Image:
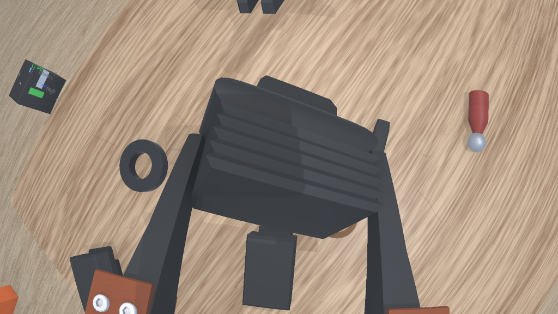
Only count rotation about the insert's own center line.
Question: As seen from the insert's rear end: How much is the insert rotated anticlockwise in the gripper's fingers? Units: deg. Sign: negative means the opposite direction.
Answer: -21.3
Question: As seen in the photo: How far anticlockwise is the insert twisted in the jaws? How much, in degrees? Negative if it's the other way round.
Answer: -21.3
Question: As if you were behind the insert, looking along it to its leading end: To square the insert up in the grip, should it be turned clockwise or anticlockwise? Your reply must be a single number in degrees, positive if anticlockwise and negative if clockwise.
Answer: 21.3
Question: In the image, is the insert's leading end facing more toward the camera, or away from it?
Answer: Away
